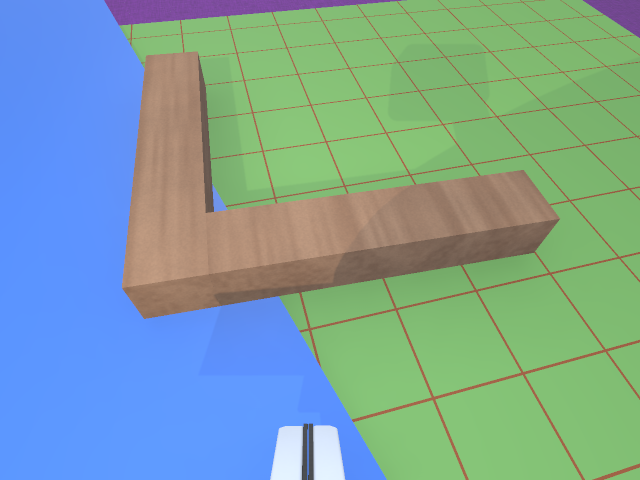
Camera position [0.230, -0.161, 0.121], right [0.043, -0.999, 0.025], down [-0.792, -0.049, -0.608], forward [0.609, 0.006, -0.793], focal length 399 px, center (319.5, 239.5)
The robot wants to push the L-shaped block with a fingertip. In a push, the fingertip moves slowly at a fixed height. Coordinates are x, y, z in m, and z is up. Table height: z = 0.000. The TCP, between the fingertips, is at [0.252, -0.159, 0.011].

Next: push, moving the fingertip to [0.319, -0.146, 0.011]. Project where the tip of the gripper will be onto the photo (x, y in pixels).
[283, 226]

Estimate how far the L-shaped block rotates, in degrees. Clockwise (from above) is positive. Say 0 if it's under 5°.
0

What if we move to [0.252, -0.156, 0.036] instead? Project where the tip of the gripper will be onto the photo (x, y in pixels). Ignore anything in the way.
[291, 409]

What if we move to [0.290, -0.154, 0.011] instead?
[298, 299]

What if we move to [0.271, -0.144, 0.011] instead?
[257, 356]

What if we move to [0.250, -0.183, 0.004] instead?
[399, 451]
